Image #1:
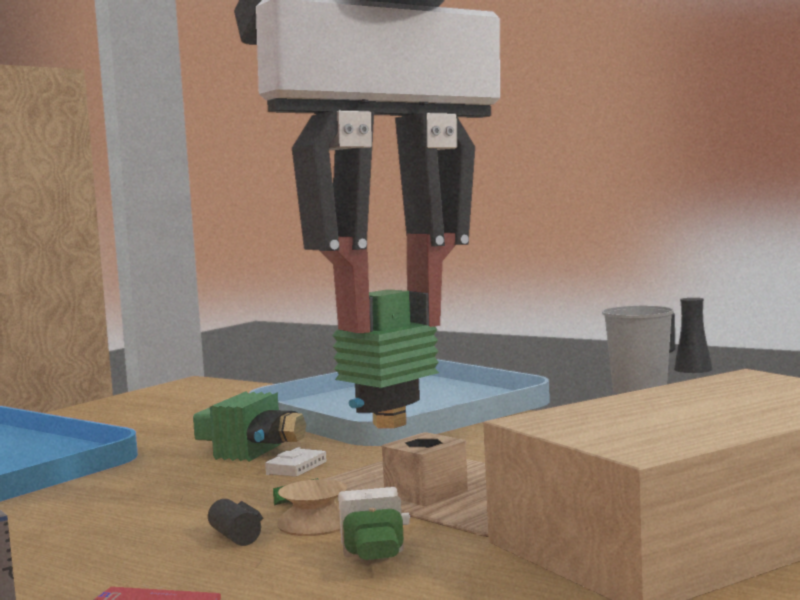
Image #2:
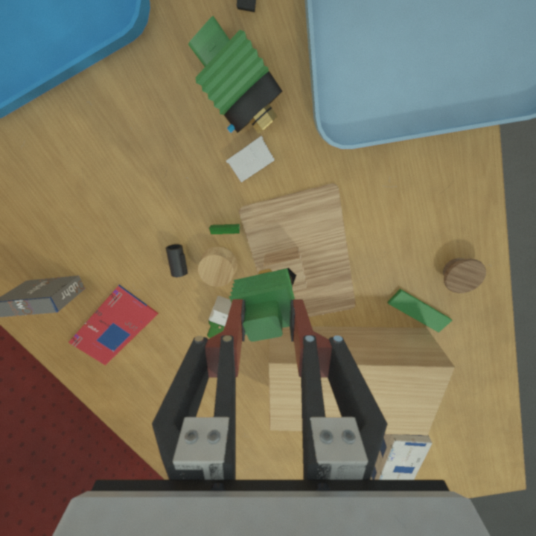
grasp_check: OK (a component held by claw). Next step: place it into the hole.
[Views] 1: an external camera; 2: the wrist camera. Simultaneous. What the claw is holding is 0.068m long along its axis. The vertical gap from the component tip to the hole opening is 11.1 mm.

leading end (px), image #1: (389, 424)
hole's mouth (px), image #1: (423, 442)
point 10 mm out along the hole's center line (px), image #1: (422, 424)
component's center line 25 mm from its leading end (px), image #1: (387, 376)
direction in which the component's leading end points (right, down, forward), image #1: [0.05, 0.99, 0.12]
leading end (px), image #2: (266, 277)
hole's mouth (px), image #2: (285, 277)
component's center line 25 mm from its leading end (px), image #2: (265, 292)
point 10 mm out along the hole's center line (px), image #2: (285, 283)
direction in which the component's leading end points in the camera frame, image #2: [0.04, -0.47, 0.88]
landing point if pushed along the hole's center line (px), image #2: (267, 271)
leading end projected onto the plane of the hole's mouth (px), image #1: (390, 445)
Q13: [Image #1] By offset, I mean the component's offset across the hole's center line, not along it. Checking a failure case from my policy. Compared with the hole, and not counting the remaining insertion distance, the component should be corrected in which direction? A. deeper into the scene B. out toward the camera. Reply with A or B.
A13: A
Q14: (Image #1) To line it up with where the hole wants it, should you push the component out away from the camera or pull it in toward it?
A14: Push out
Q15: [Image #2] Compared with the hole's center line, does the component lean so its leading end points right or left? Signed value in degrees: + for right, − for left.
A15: 0
